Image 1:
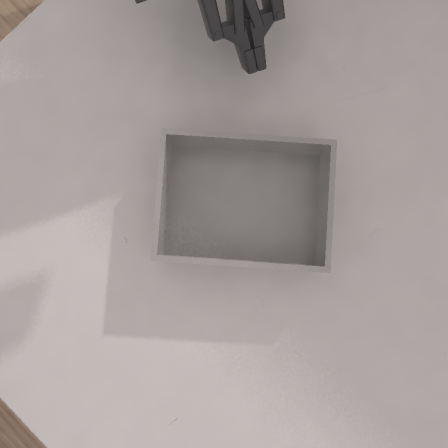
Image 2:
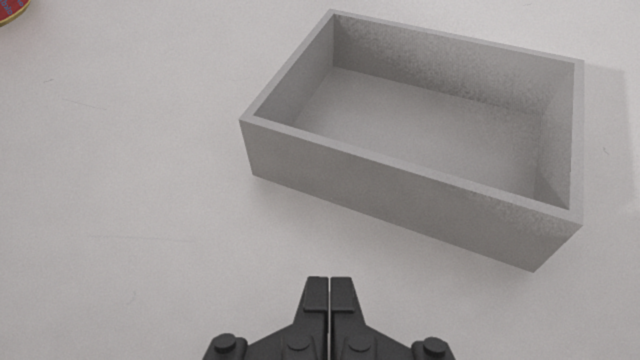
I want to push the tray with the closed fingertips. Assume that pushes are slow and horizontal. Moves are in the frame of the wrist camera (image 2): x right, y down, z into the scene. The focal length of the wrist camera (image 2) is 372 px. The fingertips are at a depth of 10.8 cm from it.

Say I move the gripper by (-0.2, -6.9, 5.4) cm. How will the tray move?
It slides, and turns clockwise by about 25° (seen from above).
